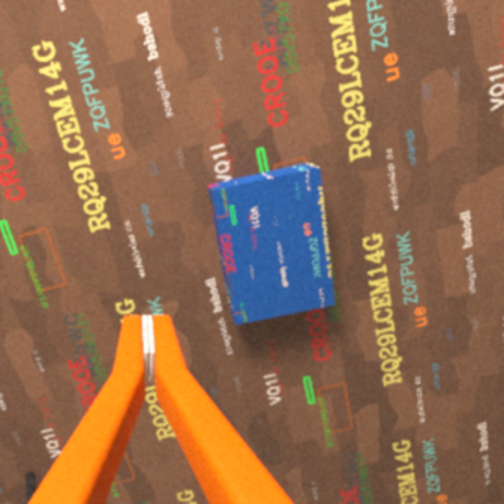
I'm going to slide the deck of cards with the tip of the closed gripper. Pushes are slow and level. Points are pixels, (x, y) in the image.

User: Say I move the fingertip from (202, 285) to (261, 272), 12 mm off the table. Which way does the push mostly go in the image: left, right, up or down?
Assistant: right

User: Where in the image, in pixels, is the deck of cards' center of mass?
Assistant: (271, 245)

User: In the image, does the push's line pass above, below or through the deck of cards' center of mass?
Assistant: Below it

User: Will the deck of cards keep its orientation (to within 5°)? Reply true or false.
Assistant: false
